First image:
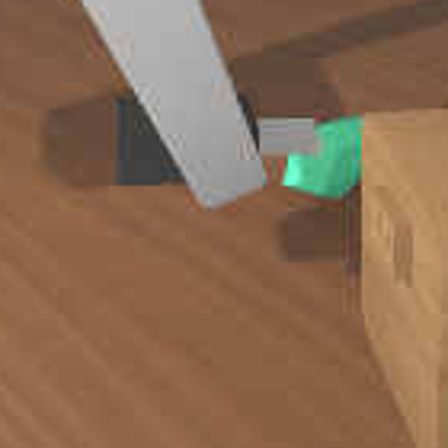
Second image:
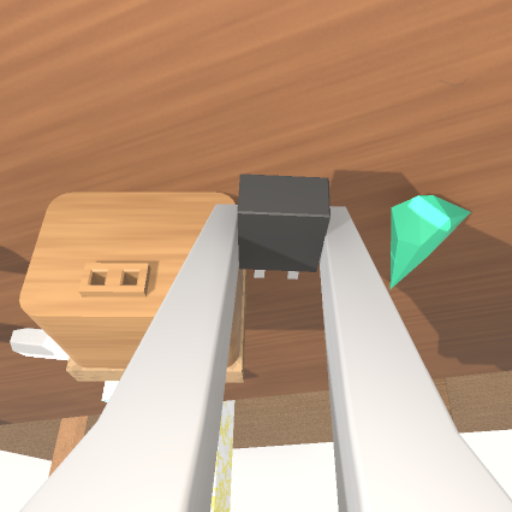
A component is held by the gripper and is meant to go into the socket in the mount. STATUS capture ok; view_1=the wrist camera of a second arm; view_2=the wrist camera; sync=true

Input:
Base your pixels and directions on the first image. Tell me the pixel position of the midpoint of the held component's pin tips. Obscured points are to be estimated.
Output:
(317,136)
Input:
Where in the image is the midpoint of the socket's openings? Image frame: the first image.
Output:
(381,232)
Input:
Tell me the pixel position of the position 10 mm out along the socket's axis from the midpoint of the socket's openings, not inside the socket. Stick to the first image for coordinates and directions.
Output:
(312,236)
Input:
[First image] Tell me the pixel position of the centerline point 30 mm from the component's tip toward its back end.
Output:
(135,139)
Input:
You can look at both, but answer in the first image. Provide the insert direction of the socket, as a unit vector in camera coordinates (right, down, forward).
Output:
[1.00, -0.06, 0.07]
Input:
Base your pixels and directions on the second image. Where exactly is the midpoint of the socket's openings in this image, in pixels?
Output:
(114,277)
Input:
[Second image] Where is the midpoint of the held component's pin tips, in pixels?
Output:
(276,273)
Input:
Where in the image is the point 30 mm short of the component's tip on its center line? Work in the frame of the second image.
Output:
(283,204)
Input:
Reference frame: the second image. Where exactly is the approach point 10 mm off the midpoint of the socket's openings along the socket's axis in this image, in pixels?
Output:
(102,256)
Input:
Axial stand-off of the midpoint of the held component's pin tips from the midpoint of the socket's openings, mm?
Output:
2 mm
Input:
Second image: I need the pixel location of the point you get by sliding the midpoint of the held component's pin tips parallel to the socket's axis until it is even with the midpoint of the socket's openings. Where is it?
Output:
(275,278)
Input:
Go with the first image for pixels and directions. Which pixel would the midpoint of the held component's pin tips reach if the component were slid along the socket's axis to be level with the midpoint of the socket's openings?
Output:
(331,135)
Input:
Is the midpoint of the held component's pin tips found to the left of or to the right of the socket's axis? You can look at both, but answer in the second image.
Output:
Right
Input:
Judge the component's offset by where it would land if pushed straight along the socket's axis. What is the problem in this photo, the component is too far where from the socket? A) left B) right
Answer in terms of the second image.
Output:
B
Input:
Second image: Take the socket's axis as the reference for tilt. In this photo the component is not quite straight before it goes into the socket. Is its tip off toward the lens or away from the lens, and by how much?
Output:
Away from the lens, 3°
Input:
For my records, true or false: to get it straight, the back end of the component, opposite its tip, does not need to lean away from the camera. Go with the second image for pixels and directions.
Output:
False
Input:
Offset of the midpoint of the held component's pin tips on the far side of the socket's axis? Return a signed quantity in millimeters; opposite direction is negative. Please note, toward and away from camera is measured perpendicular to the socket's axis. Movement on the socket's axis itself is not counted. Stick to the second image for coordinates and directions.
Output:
-13
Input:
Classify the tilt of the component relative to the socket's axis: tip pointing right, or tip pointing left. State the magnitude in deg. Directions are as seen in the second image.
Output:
Left, 2°
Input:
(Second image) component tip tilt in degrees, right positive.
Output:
-2
